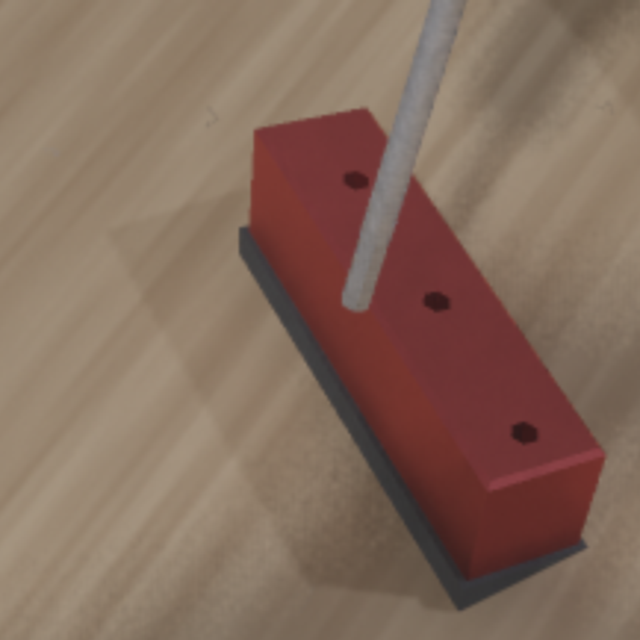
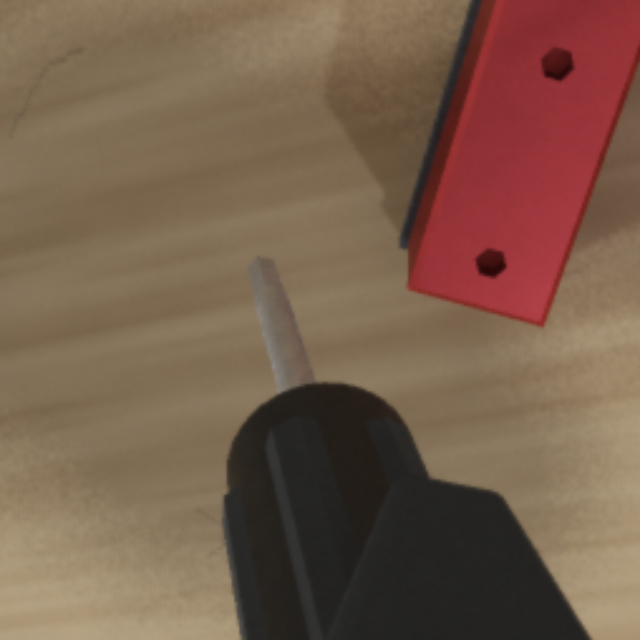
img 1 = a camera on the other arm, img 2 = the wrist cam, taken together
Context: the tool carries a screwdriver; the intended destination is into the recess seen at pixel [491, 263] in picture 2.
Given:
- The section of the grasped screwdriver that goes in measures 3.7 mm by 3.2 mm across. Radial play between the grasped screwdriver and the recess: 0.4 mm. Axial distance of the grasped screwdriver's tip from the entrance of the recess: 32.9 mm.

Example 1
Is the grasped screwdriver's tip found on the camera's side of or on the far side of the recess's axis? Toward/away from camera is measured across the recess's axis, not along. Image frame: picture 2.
camera's side

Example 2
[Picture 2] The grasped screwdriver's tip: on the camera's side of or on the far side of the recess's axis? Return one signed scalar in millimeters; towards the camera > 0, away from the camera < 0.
8.3

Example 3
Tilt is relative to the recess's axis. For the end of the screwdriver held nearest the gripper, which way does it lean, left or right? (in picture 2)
right

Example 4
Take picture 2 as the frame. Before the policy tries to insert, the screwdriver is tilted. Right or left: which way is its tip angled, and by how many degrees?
Left, 11 degrees

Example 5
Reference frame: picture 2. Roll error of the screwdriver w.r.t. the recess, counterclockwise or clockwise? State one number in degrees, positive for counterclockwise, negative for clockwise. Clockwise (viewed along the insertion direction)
3

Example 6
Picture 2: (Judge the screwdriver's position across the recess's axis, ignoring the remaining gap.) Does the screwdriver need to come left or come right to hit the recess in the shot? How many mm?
Right, 28.4 mm

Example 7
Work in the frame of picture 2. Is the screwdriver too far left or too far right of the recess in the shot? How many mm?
Left, 28.4 mm
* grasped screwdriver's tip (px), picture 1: x=354, y=303
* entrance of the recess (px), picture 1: x=524, y=433
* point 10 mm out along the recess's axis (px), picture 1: x=536, y=385
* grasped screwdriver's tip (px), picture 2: x=262, y=270
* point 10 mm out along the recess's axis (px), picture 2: x=494, y=287
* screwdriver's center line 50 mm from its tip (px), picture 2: x=321, y=467
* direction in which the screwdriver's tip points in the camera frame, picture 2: [-0.17, -0.48, 0.86]
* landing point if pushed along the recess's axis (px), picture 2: x=286, y=190
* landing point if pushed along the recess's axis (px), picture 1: x=333, y=476
